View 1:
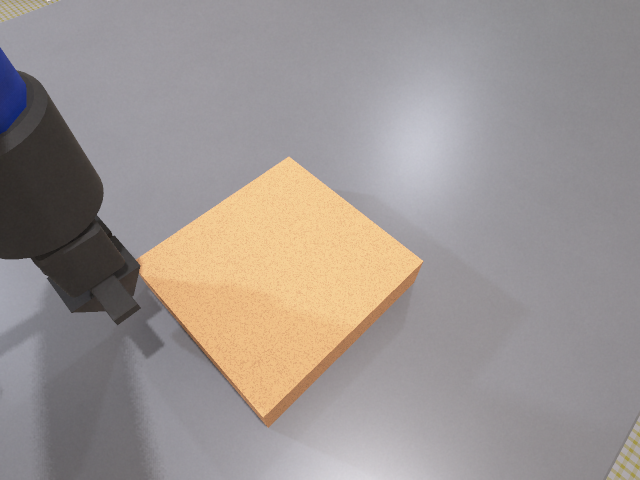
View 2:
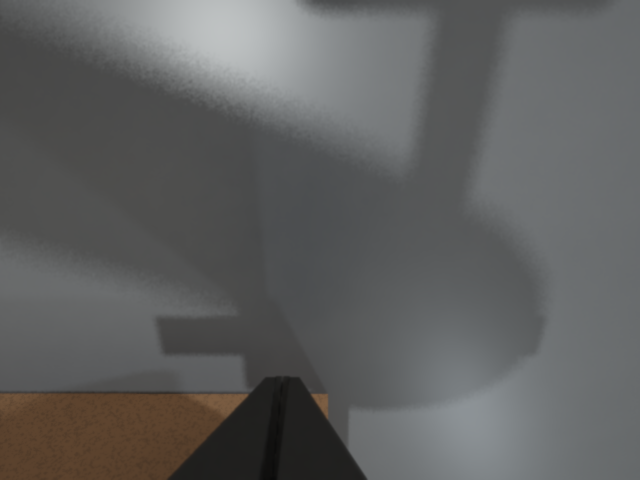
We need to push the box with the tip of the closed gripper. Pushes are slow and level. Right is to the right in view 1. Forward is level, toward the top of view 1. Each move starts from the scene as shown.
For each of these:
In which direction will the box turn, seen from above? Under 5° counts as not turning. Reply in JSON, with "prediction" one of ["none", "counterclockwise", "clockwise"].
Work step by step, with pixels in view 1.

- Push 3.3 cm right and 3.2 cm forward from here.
Center of mass: (279, 273)
Path: (120, 299) to (179, 257)
Looking along the push, its line passes 5.6 cm left of the center of mass.
Pushing on the left turns it clockwise.
Answer: {"prediction": "clockwise"}

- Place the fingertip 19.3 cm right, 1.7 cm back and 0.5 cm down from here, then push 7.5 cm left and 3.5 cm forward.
Center of mass: (279, 273)
Path: (417, 329) to (301, 280)
Looking along the push, its line passes 0.2 cm right of the center of mass.
That leaves almost no lever to turn it.
Answer: {"prediction": "none"}

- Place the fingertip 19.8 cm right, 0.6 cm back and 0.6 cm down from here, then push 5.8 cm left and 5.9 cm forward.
Center of mass: (279, 273)
Path: (422, 314) to (333, 239)
Looking along the push, its line passes 4.8 cm right of the center of mass.
Pushing on the right turns it counterclockwise.
Answer: {"prediction": "counterclockwise"}

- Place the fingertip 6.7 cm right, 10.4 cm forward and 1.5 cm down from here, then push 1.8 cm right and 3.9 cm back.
Center of mass: (279, 273)
Path: (243, 192) to (261, 231)
Looking along the push, its line passes 0.2 cm left of the center of mass.
That leaves almost no lever to turn it.
Answer: {"prediction": "none"}

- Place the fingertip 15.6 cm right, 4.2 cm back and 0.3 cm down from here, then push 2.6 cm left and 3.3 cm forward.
Center of mass: (279, 273)
Path: (362, 367) to (319, 316)
Looking along the push, its line passes 0.1 cm right of the center of mass.
That leaves almost no lever to turn it.
Answer: {"prediction": "none"}

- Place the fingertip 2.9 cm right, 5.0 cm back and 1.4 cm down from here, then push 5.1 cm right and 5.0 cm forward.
Center of mass: (279, 273)
Path: (155, 384) to (246, 309)
Looking along the push, its line passes 0.1 cm right of the center of mass.
That leaves almost no lever to turn it.
Answer: {"prediction": "none"}
